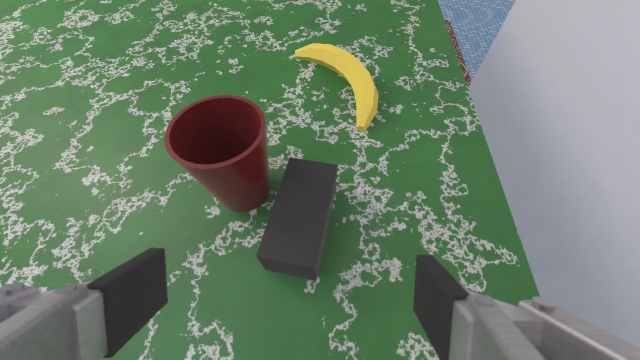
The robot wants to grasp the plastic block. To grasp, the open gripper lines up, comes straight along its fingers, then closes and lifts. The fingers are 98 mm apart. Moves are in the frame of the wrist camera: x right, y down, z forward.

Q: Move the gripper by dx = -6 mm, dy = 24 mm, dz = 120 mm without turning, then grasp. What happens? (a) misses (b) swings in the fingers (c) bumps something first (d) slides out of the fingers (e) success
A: e
